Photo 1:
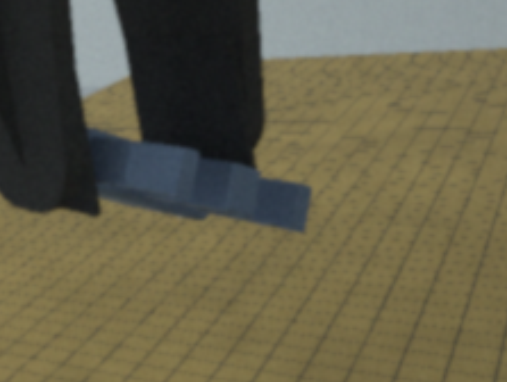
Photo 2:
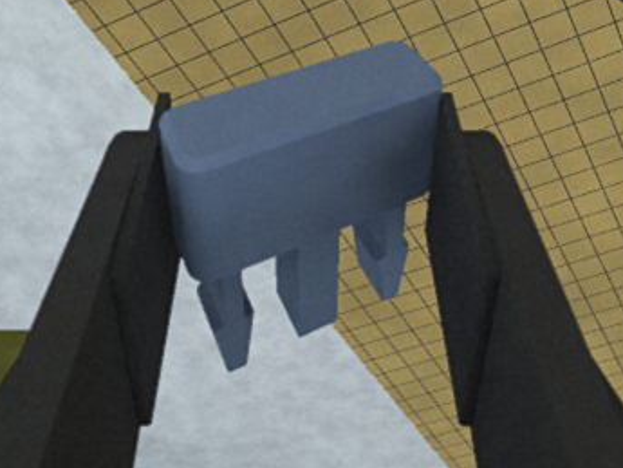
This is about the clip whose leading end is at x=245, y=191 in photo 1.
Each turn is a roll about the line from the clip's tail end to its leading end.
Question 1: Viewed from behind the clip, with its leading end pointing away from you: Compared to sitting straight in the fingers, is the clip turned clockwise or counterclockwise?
Counterclockwise
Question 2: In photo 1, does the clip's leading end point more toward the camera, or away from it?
Toward
